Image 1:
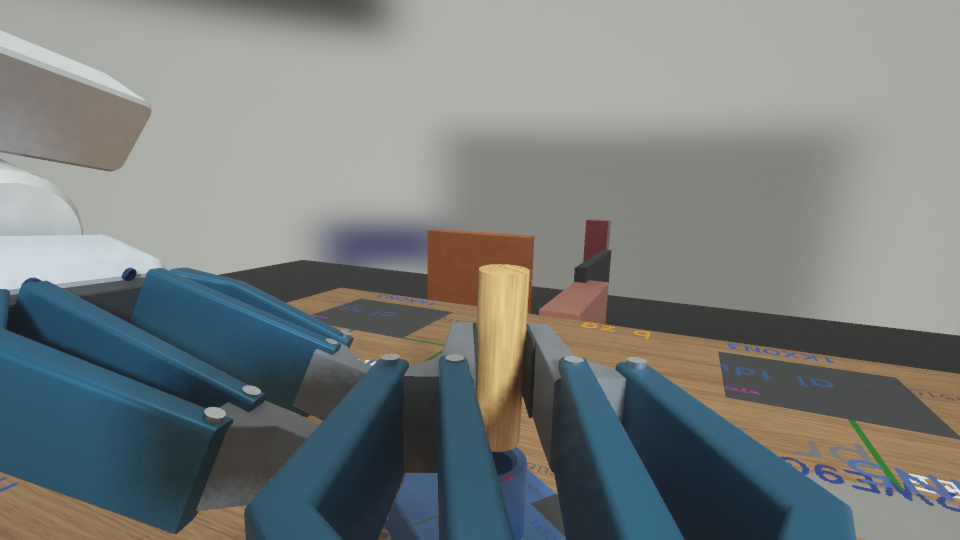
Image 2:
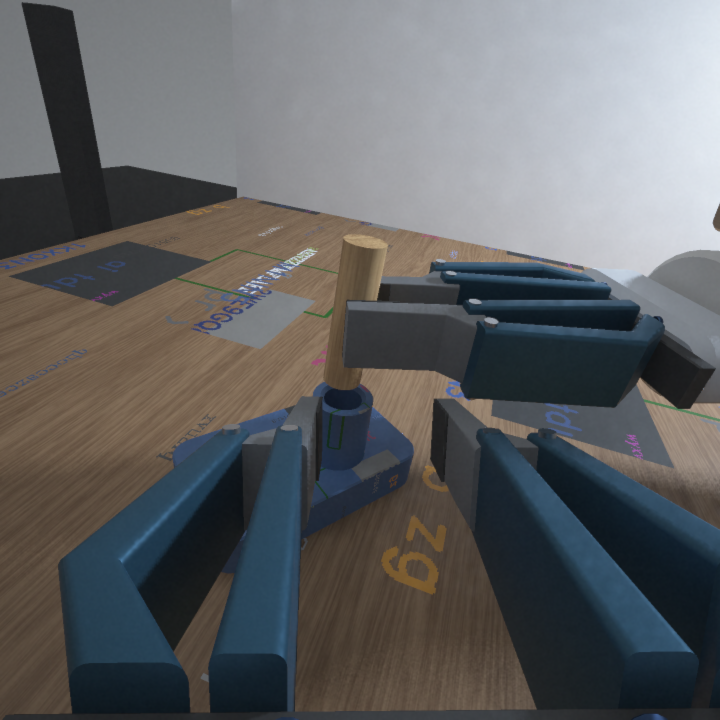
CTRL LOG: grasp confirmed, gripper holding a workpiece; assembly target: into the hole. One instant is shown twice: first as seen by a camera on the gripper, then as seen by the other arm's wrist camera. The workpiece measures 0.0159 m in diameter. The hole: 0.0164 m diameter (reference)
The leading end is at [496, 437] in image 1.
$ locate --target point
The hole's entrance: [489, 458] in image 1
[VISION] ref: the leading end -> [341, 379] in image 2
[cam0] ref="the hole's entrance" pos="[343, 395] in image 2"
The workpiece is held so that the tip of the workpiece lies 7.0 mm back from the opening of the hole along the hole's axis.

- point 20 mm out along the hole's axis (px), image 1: [490, 404]
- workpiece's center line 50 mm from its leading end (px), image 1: [503, 297]
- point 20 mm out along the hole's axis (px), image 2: [348, 355]
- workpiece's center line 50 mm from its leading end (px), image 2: [361, 265]
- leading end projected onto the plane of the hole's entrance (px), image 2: [340, 392]
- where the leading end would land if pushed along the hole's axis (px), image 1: [495, 456]
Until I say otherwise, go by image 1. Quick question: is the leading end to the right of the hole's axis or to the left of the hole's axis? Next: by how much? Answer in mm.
right, 2.3 mm
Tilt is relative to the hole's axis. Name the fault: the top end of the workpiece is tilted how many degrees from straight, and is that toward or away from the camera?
3 degrees toward the camera
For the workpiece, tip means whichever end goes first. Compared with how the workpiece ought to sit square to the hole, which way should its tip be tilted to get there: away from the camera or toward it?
Toward it
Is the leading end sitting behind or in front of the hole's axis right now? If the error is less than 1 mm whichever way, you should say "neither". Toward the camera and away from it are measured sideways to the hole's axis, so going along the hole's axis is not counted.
behind
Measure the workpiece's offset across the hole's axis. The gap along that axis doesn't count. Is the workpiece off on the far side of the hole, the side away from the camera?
Yes
